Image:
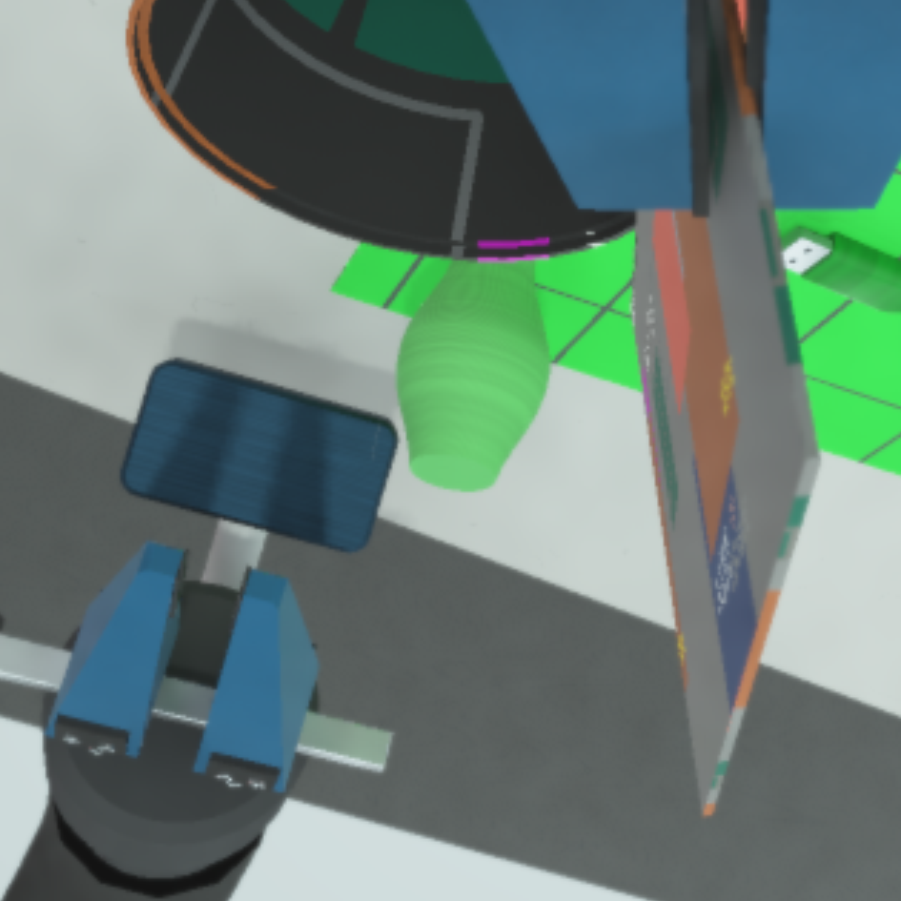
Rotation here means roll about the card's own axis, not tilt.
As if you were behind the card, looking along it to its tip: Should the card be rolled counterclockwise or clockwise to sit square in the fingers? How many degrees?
8.5° clockwise
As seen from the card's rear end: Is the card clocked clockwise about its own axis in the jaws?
no
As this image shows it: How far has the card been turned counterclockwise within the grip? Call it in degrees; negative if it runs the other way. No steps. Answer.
8.5
